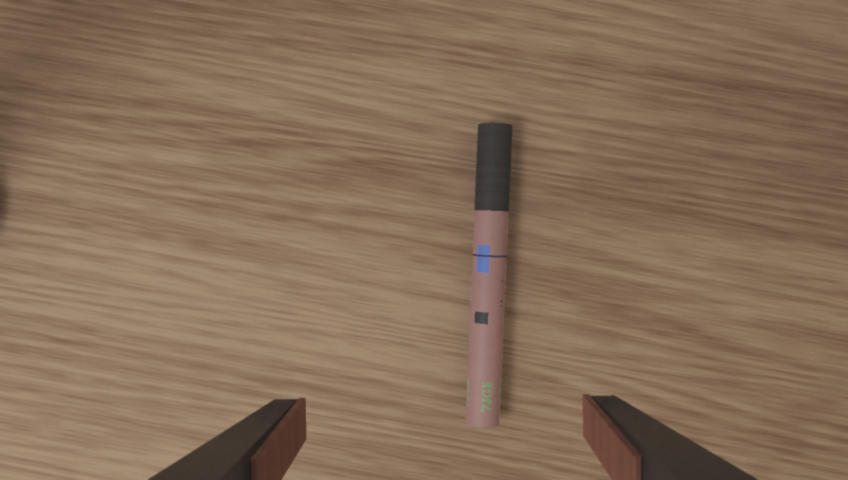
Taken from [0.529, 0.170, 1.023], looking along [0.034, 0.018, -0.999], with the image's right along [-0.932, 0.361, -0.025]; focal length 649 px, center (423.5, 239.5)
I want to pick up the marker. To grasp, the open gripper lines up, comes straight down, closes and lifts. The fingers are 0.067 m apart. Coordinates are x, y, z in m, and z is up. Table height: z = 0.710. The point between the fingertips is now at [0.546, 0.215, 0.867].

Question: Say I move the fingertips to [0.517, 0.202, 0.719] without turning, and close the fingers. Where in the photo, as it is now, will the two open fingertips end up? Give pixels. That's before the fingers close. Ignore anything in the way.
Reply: [418, 274] and [561, 272]

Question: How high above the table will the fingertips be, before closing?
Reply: 0.009 m

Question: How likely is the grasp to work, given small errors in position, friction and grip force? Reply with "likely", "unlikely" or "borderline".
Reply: borderline

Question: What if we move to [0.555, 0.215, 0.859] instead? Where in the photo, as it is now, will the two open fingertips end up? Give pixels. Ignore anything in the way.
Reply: [279, 420] and [540, 417]
